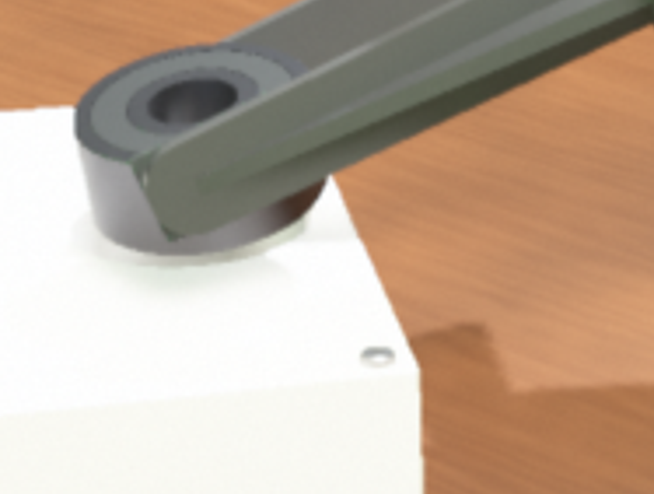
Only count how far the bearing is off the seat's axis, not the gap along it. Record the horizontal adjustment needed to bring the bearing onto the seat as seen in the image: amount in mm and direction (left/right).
3.9 mm left
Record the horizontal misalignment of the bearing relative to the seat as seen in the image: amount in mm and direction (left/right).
3.9 mm right
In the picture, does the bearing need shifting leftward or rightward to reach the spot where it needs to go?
It needs shifting leftward.
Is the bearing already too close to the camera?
Yes
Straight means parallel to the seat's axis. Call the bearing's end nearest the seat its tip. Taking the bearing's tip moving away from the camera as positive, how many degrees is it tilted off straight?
9°
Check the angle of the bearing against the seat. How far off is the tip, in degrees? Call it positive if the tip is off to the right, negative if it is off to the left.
+7°
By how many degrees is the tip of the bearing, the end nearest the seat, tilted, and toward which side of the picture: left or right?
7° to the right
